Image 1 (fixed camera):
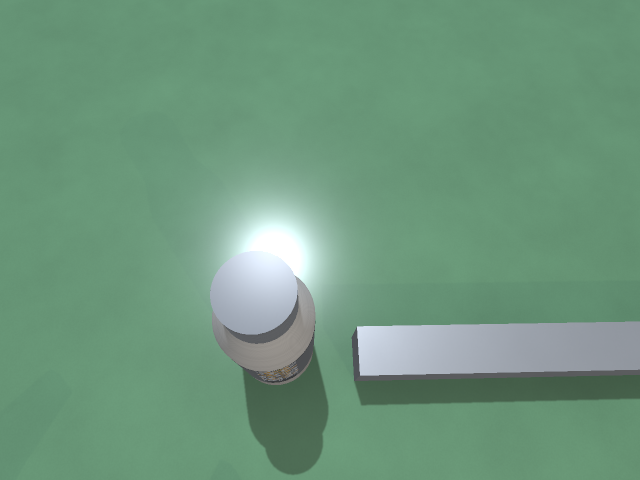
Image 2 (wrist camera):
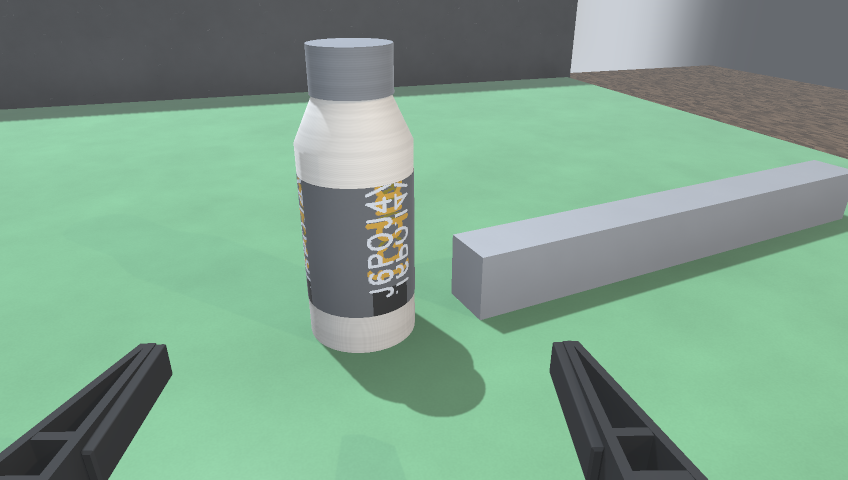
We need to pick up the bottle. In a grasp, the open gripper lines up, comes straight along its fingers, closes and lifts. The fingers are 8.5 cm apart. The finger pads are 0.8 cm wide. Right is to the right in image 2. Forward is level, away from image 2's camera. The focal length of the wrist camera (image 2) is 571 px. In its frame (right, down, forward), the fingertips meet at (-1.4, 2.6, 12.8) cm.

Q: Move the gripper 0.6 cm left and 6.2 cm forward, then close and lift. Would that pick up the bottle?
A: No
